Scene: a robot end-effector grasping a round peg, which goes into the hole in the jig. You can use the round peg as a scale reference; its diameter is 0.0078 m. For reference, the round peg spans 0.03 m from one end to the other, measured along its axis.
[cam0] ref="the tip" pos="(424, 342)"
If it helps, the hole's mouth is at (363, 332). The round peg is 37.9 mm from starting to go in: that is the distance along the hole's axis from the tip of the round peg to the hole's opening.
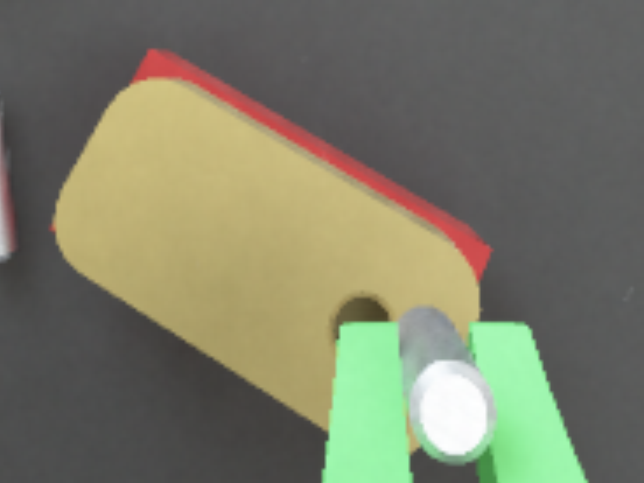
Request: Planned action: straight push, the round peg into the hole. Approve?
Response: Not yet. Swing the round peg's tail end 2.1° down in the image, pivoting on its tip. Shift the round peg 5.7 mm left and 6.9 mm down in the image. Then guide it straight in.
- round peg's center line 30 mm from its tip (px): (453, 413)
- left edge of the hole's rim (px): (333, 332)
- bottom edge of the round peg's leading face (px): (425, 372)
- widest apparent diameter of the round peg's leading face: 58 px
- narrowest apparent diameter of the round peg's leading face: 49 px
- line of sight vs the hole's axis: 11.9°
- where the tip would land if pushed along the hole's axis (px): (399, 279)
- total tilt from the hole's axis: 2.3°
